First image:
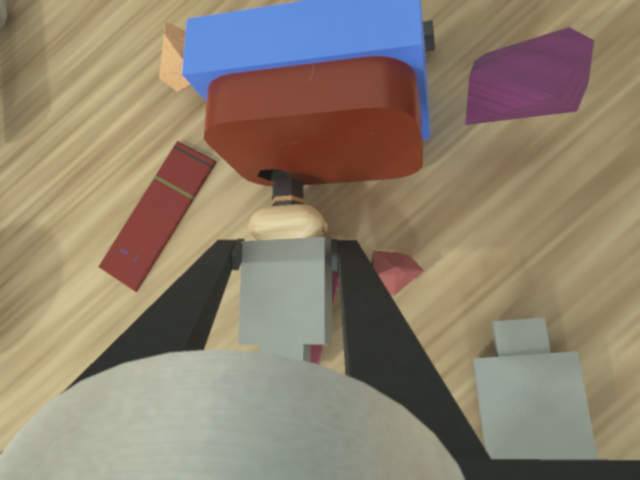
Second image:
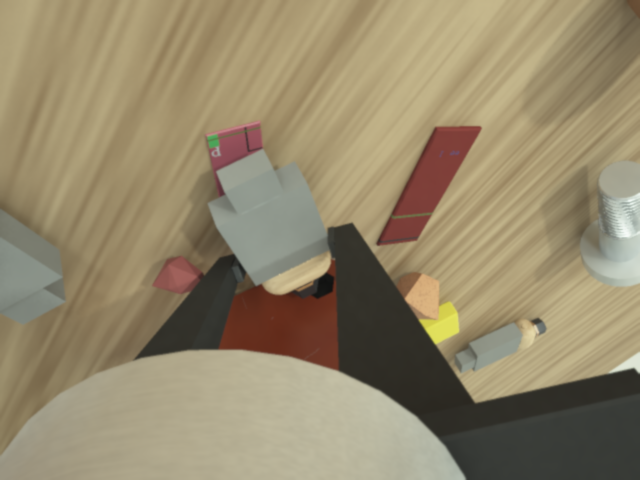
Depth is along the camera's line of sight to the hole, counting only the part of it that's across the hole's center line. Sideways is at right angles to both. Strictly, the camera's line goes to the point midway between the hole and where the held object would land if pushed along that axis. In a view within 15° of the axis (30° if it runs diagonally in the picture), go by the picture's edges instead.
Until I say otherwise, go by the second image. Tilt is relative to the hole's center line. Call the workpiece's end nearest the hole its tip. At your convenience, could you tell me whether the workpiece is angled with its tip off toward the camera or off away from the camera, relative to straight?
Toward
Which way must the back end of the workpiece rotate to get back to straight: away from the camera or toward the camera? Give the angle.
Toward the camera, 2°
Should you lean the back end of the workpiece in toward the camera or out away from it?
toward
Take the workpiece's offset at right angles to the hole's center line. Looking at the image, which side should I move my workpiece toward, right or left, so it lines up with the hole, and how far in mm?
Right, 5.2 mm
